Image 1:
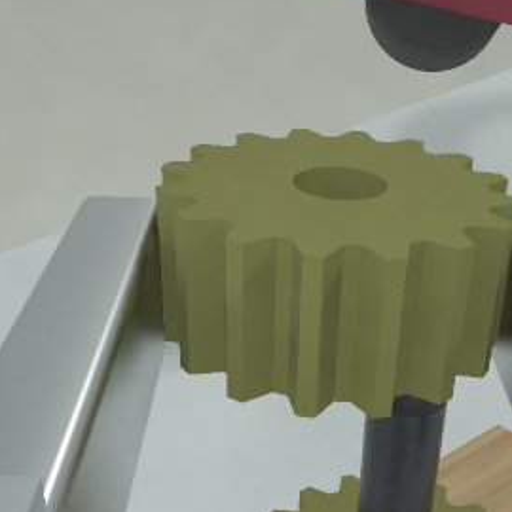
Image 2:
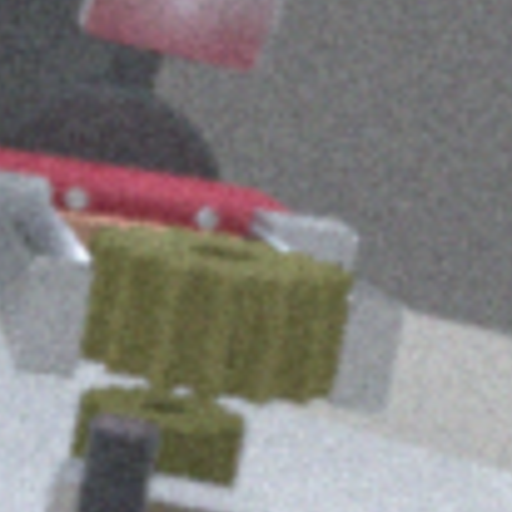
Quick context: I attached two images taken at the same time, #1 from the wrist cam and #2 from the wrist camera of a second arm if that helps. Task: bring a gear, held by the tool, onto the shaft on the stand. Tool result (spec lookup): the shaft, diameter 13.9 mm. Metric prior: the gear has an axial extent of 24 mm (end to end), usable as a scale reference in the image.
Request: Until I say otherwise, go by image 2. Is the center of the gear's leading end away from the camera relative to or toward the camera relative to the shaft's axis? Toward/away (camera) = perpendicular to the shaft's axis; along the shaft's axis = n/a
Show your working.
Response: Image 2: leading end at (203, 367), shaft at (126, 424)
Image 1: leading end at (331, 323), shaft at (407, 393)
Let g be the gap along the axis, d the offset away from image 2's camera, and s the offset to the right in image 2
s ≈ 13.3 mm
In image 2 it looks 14.0 mm out along the axis: 0.97 g + 0.26 d - 0.01 s = 14.0
In image 1 it looks 9.8 mm out along the axis: 0.84 g - 0.55 d + 0.03 s = 9.8
Solving: g = 13.6 mm, d = 3.7 mm
=> Away
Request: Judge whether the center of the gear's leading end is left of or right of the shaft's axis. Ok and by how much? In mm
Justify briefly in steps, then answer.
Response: Leading end at (203, 367), shaft at (126, 424)
Gap along the axis ≈ 13.6 mm
Pushed straight on, it lands at (191, 431)
Its miss has a component of 66.1 px right
Scale that way ≈ 4.97 px/mm
Offset = 66.1 / 4.97 = 13.3 mm
=> Right, 13.3 mm
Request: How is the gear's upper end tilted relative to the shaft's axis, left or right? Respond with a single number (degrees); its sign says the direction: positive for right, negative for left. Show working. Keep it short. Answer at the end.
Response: Leading end at (203, 367)
20 mm back along its center line: (221, 272)
If it were straight, that would be at (221, 272)
The difference has a component of 0.5 px left
At about 5.0 px/mm, that's 0.5 / 5.0 = 0.1 mm
Its upper end leans asin(0.1 / 20) = 0° that way
=> 0
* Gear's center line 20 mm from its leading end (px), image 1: (338, 207)
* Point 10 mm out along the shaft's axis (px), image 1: (413, 342)
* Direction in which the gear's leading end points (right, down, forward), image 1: [-0.07, 0.86, 0.50]
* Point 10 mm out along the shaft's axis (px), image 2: (134, 377)
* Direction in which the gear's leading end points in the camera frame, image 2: [-0.18, 0.98, 0.12]
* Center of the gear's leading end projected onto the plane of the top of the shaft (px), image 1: (327, 393)
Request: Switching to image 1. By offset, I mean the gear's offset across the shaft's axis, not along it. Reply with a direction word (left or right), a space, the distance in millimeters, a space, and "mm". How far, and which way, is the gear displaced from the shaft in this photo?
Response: left 13.6 mm
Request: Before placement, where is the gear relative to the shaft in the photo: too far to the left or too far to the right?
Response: It's too far to the left.
